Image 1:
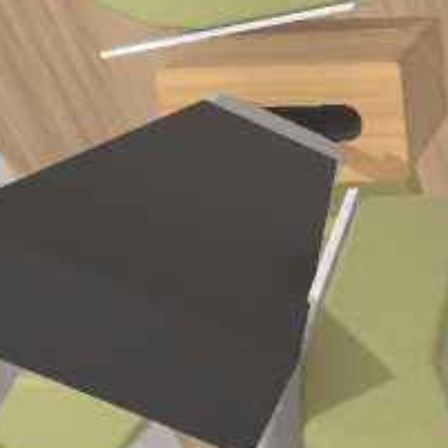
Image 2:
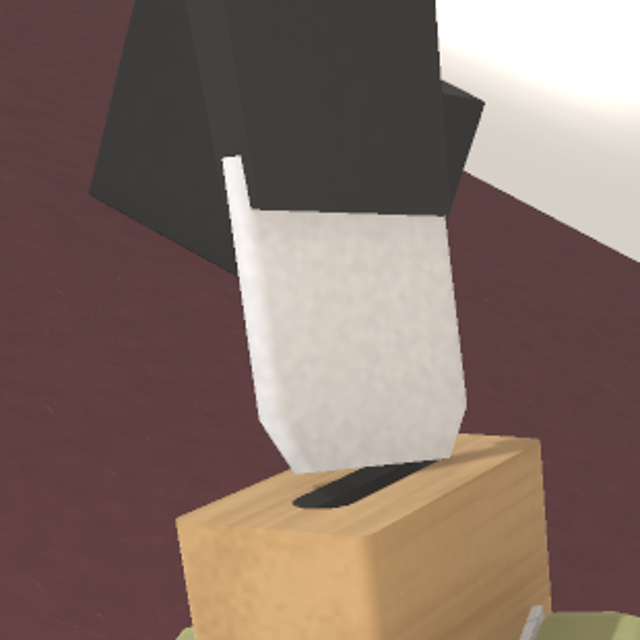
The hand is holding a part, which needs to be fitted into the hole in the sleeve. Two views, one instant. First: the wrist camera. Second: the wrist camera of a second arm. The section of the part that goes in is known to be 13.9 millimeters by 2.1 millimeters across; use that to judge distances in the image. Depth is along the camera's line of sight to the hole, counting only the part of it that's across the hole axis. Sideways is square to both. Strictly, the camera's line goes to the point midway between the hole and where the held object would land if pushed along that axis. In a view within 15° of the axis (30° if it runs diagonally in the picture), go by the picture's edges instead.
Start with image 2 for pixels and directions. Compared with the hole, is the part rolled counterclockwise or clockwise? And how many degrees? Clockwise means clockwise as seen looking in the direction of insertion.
Clockwise, 29 deg
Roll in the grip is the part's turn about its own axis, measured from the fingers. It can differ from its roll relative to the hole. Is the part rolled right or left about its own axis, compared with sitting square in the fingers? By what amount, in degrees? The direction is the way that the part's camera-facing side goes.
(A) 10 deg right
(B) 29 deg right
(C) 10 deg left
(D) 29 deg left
D
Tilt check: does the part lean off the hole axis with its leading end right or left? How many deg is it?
Right, 1 deg
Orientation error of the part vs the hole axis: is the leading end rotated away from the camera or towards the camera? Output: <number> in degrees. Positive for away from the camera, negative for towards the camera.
-11
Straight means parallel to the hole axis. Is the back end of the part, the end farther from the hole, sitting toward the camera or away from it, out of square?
Away from it
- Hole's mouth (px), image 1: (283, 124)
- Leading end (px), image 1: (281, 126)
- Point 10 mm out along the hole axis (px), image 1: (254, 152)
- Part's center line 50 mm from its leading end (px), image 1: (197, 226)
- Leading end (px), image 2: (375, 465)
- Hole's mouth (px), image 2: (376, 475)
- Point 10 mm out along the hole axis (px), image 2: (359, 317)
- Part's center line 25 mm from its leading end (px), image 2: (321, 51)
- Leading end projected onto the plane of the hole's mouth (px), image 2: (376, 475)
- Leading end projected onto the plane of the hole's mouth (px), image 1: (283, 124)
